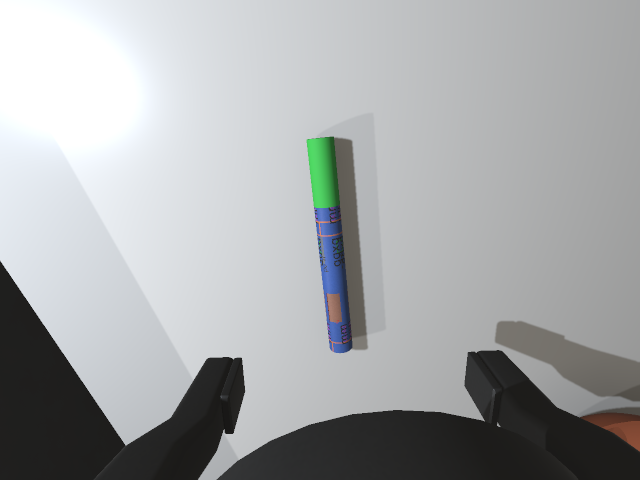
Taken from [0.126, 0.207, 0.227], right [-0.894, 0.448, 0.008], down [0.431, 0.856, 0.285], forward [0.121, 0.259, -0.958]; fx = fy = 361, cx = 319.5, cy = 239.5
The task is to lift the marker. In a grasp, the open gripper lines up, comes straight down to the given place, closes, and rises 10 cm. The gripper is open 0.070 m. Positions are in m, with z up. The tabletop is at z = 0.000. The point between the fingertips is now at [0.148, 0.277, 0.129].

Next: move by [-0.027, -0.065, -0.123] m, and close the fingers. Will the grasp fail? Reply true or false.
false
